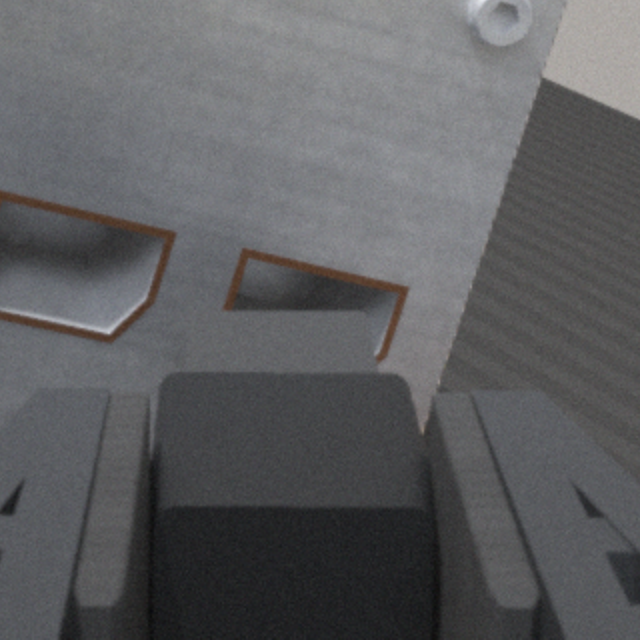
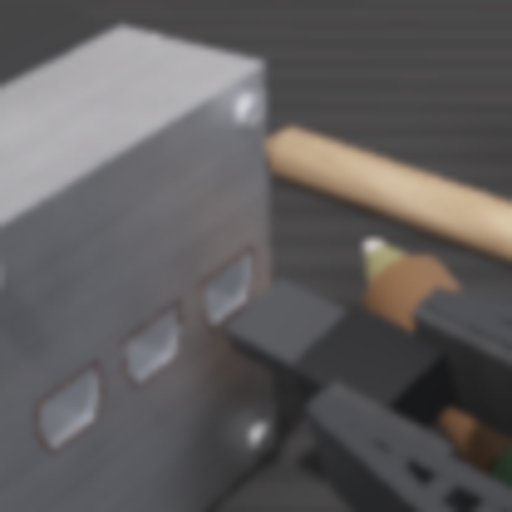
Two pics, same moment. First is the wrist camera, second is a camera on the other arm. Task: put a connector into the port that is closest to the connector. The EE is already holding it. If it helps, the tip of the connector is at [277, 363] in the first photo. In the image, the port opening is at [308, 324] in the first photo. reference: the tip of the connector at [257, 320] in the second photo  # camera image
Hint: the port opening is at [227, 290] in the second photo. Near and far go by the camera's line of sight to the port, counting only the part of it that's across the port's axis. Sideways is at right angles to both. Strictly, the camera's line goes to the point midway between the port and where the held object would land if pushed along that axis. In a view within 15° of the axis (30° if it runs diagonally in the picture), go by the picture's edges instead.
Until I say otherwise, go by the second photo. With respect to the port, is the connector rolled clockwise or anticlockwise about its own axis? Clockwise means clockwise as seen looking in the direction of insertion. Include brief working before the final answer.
Across its tip, its midline runs from [229, 345] to [285, 295]
Matched to the port, that would run from [227, 335] to [287, 305]
So it's rolled about 17° anticlockwise
Answer: anticlockwise
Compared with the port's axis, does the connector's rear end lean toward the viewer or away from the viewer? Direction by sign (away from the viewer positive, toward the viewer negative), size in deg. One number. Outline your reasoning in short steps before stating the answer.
If it were straight, the connector would be seen about 61° from end-on
It's seen about 51° from end-on
Its rear end leans 61 - 51 = 10° toward the viewer, so its tip points away from the viewer
Answer: -10
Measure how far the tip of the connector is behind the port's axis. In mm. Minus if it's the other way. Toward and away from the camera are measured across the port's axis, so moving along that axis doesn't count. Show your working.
The second photo: tip at [257, 320], port at [227, 290]
The first photo: tip at [277, 363], port at [308, 324]
Let g be the gap along the axis, d the offset away from the second photo's camera, and s the offset downward in the second photo
s ≈ 3.0 mm
In the second photo it looks 5.7 mm out along the axis: 0.86 g + 0.51 d = 5.7
In the first photo it looks 1.0 mm out along the axis: 0.46 g + 0.88 d + 0.08 s = 1.0
Solving: g = 8.9 mm, d = -3.8 mm
Answer: -3.8
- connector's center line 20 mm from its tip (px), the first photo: [285, 489]
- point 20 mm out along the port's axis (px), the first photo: [386, 446]
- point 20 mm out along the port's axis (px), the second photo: [336, 325]
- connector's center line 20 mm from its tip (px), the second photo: [352, 371]
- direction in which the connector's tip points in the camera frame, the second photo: [-0.73, -0.43, 0.52]
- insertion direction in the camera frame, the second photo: [-0.87, -0.32, 0.38]
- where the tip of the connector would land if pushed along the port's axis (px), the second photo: [210, 304]
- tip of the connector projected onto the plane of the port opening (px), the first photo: [249, 314]
